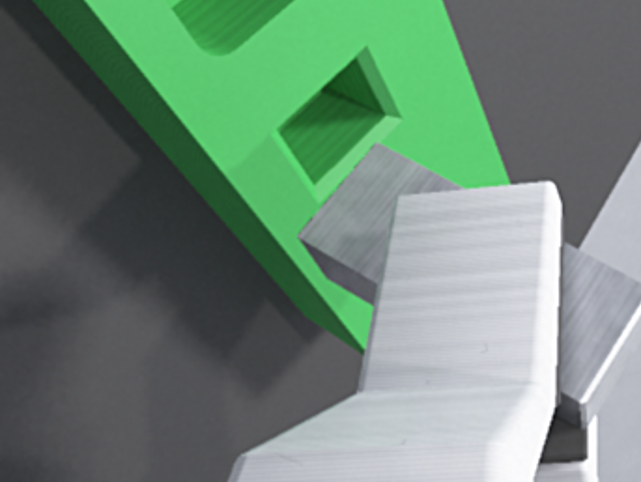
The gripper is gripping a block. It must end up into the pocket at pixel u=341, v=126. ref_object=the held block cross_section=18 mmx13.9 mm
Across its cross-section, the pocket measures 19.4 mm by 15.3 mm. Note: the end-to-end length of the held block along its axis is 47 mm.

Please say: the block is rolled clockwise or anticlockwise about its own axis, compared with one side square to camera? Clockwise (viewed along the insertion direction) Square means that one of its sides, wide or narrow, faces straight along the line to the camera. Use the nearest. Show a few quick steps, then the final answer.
Across its leading end, its midline runs from [311, 254] to [383, 168]
Square to the camera, that would run from [318, 259] to [378, 161]
So it's rolled about 17° clockwise
=> Clockwise
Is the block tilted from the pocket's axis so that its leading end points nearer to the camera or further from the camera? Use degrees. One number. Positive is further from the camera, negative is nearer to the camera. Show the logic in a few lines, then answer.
If it were straight, the block would be seen about 49° from end-on
It's seen about 61° from end-on
Its back end leans 61 - 49 = 12° further from the camera, so its leading end points nearer to the camera
=> -12
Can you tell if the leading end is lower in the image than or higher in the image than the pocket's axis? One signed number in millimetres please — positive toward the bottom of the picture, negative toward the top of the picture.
+11.4
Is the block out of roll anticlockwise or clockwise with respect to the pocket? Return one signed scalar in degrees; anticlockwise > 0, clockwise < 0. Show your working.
Across its leading end, its midline runs from [311, 254] to [383, 168]
Matched to the pocket, that would run from [311, 253] to [383, 169]
So it's rolled about 2° anticlockwise
=> +2
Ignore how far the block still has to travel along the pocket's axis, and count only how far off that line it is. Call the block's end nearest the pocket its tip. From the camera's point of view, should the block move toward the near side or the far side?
Toward the far side.
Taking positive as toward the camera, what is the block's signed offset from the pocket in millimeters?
+15.4 mm
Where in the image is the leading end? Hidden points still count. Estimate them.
[348, 210]
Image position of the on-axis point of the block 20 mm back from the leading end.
[458, 272]
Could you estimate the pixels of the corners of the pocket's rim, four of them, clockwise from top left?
[283, 133], [363, 59], [393, 119], [321, 190]
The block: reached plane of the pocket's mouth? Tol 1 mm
No
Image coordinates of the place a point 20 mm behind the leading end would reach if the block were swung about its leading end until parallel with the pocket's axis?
[446, 267]
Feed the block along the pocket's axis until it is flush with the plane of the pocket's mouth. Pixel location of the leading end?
[247, 150]
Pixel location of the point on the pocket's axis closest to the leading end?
[439, 177]
